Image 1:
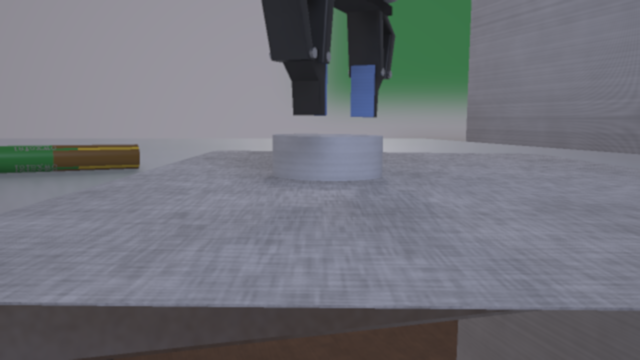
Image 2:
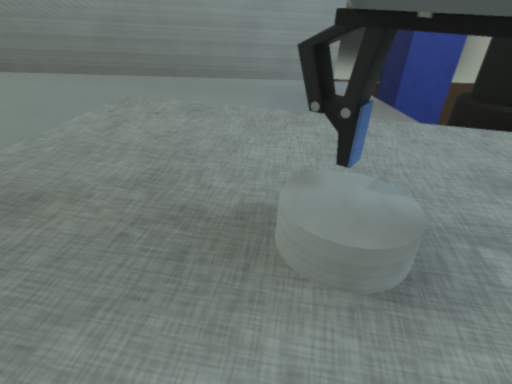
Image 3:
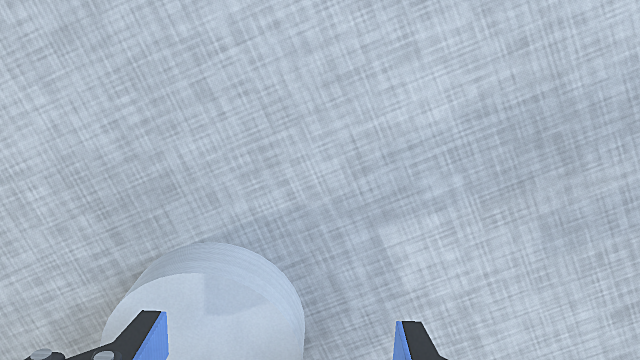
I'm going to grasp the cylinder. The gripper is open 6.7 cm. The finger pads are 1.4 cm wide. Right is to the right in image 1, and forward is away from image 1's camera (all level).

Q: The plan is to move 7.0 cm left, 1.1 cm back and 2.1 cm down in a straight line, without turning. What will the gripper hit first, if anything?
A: The cylinder
